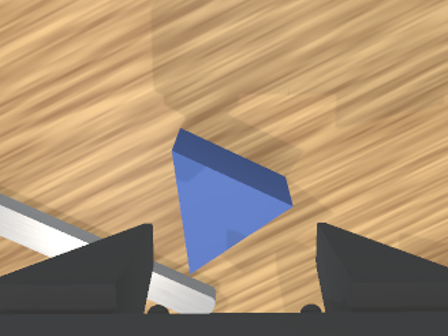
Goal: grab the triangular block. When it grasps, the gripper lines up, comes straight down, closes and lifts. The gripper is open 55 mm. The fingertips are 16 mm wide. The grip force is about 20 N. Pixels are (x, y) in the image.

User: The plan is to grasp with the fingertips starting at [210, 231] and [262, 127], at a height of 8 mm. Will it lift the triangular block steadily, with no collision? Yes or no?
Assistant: No
